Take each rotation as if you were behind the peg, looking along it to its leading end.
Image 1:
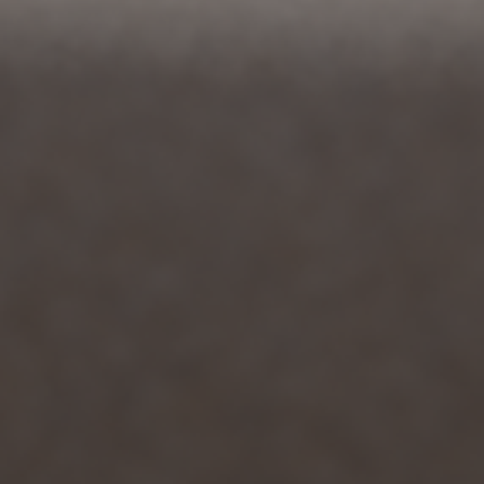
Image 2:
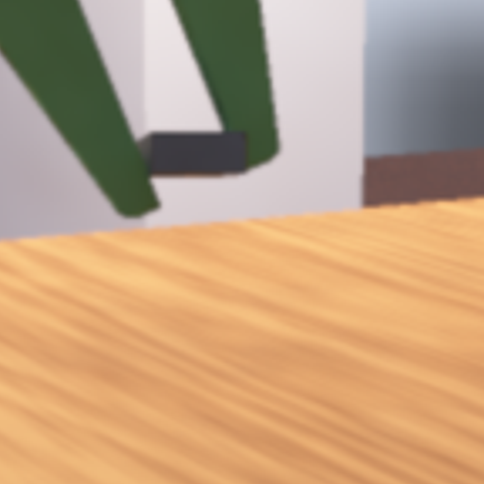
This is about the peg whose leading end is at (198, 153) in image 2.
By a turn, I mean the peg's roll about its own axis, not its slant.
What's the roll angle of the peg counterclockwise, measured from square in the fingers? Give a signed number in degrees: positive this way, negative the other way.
22.1

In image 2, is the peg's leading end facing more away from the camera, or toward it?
toward
